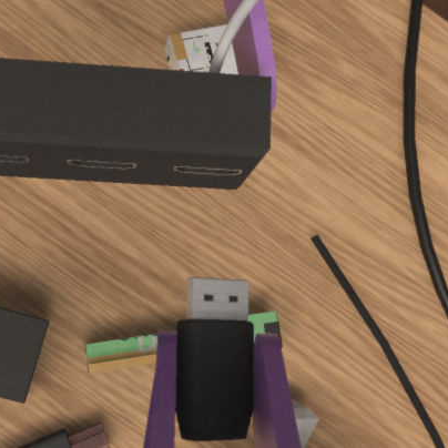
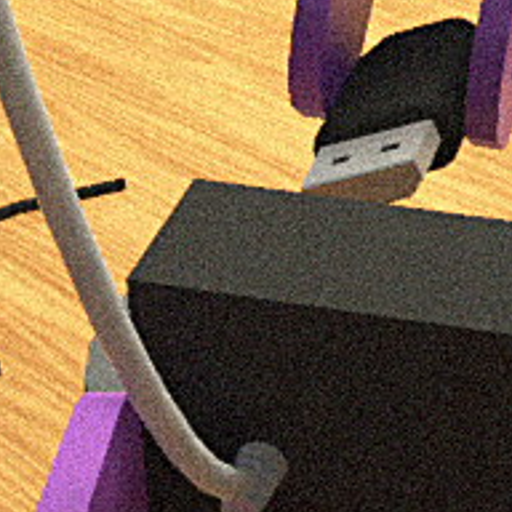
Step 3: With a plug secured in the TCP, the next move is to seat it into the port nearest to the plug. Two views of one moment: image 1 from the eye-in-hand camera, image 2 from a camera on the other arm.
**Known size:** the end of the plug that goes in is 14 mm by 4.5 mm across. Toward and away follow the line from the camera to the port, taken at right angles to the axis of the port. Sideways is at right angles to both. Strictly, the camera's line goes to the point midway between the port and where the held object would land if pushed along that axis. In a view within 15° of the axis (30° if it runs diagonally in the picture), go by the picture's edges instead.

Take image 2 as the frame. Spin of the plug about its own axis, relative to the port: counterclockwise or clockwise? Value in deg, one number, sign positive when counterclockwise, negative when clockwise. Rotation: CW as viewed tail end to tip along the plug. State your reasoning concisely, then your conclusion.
Across its tip, its midline runs from (355,174) to (371,208)
Matched to the port, that would run from (363,174) to (363,209)
So it's rolled about 23° clockwise
Answer: -23
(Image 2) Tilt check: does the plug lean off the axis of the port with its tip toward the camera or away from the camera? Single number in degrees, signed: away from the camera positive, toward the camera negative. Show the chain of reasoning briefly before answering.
Tip at (363,191)
30 mm back along its center line: (426,61)
If it were straight, that would be at (430,60)
The difference has a component of 3.3 px away from the camera
At about 6.87 px/mm, that's 3.3 / 6.87 = 0.5 mm
Its tail end leans asin(0.5 / 30) = 1° that way, so its tip points toward the camera
Answer: -1
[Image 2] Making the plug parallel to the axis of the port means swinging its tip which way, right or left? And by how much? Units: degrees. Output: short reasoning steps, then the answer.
Tip at (363,191)
30 mm back along its center line: (426,61)
If it were straight, that would be at (430,60)
The difference has a component of 3.5 px left
At about 8.09 px/mm, that's 3.5 / 8.09 = 0.4 mm
Its tail end leans asin(0.4 / 30) = 1° that way, so its tip points right
Answer: left, 1°
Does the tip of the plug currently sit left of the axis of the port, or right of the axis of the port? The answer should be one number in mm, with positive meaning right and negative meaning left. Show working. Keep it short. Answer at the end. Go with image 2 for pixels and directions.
Tip at (363,191), port at (321,340)
Gap along the axis ≈ 24.4 mm
Pushed straight in, it lands at (293,328)
Its miss has a component of 30.0 px left
Scale that way ≈ 10.4 px/mm
Offset = 30.0 / 10.4 = 2.9 mm
Answer: -2.9
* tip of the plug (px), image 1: (216,278)
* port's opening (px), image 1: (207,171)
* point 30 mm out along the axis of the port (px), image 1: (202,304)
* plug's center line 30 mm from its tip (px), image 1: (214,423)
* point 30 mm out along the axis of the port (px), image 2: (401,174)
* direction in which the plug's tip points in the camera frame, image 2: [-0.17, 0.42, -0.89]
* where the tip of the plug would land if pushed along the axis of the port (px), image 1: (219,170)
